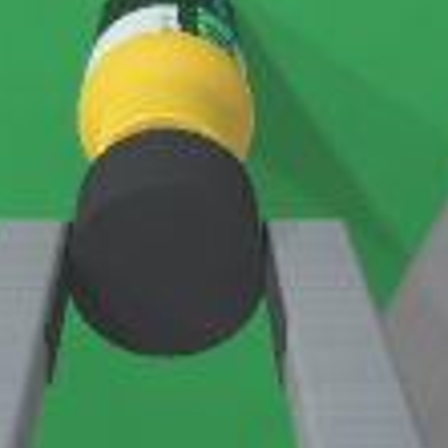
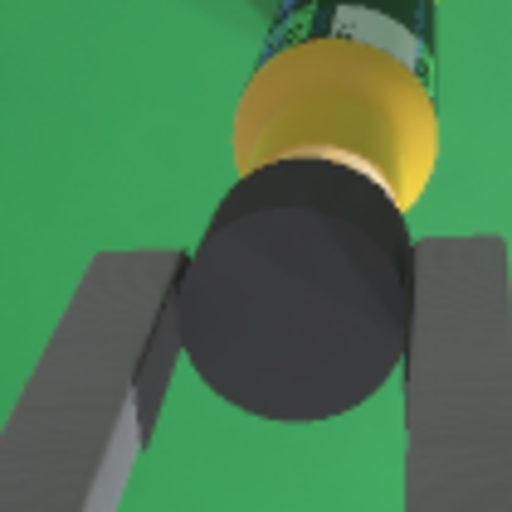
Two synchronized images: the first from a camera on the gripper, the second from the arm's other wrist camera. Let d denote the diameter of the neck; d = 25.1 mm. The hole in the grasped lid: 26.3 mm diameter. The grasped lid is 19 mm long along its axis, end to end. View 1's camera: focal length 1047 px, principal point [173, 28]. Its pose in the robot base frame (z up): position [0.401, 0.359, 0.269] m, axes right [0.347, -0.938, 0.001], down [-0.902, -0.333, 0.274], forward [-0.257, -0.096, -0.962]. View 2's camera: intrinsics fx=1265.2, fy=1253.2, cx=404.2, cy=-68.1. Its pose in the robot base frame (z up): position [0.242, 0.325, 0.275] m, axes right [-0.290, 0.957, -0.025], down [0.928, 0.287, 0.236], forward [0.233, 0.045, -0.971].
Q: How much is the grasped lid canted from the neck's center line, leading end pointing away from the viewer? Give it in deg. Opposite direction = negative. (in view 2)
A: 4.1
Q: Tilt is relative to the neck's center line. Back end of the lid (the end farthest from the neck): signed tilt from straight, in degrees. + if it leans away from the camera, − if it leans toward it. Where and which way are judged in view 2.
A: -4.1°
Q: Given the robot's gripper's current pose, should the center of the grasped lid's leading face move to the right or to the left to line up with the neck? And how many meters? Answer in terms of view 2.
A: 0.000 m
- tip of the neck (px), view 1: [164, 182]
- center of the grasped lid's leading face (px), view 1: [167, 208]
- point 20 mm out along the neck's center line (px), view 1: [163, 236]
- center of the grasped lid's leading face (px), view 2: [308, 254]
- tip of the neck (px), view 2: [318, 221]
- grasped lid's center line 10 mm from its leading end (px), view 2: [300, 285]
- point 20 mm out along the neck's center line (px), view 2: [304, 289]
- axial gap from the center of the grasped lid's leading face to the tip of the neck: 0.010 m
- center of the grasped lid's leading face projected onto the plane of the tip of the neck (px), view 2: [315, 221]
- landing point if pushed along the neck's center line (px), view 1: [167, 182]
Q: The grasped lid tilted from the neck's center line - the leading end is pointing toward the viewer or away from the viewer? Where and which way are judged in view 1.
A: toward
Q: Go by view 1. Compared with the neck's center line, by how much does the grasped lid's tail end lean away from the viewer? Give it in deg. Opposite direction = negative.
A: 4.3
